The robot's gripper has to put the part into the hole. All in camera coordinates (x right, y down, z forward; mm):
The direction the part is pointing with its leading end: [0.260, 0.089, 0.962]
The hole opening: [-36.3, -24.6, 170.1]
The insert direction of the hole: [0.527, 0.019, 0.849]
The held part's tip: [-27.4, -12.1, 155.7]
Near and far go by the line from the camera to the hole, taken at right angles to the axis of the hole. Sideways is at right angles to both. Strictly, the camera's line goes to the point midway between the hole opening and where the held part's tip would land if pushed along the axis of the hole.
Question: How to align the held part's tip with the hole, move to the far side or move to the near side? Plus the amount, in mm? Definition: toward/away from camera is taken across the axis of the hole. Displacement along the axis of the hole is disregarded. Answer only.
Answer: Far side, 17.2 mm

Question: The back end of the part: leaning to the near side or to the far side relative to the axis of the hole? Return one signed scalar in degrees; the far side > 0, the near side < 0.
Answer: -16

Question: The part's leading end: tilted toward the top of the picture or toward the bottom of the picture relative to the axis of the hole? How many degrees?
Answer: Down, 7°

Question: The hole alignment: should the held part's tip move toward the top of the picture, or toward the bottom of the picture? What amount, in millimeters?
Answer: Up, 9.7 mm
